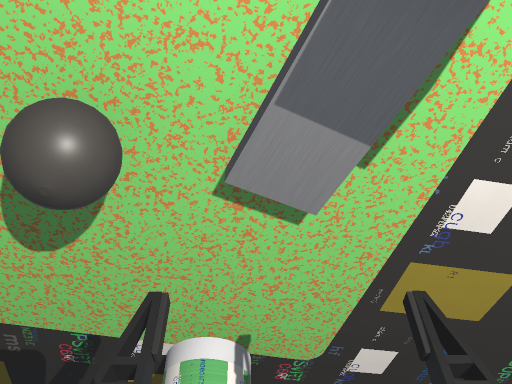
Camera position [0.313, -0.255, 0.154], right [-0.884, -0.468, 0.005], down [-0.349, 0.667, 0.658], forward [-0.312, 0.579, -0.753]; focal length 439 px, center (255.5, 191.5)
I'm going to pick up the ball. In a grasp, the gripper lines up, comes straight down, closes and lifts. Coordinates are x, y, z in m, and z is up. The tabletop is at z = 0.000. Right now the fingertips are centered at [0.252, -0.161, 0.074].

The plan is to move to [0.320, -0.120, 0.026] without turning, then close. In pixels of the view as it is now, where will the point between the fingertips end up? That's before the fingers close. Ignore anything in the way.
[75, 201]

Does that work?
No
